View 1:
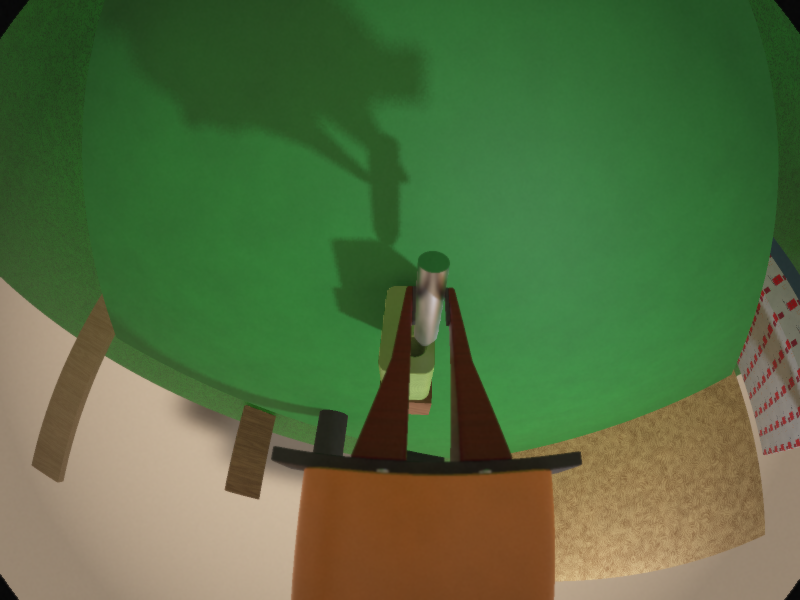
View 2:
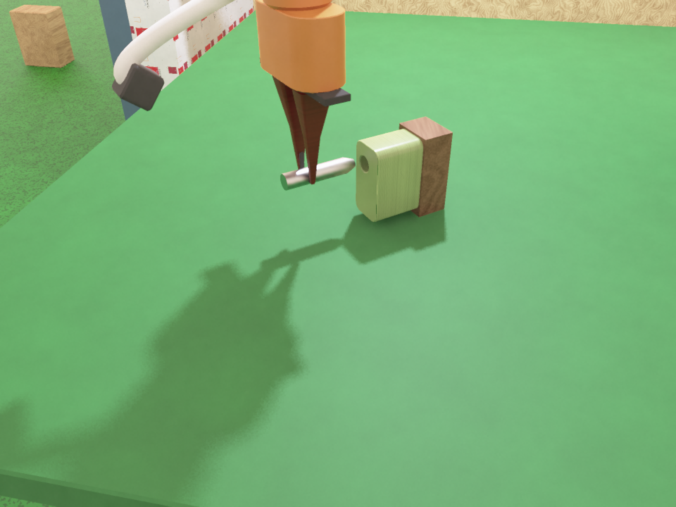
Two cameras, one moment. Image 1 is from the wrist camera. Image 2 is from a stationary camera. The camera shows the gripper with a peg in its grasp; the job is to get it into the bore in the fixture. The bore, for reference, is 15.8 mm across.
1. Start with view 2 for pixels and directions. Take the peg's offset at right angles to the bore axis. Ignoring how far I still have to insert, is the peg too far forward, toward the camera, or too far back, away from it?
It's too far back.
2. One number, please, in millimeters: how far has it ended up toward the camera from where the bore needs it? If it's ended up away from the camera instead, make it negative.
-5.6 mm
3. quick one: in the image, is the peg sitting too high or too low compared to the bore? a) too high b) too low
a
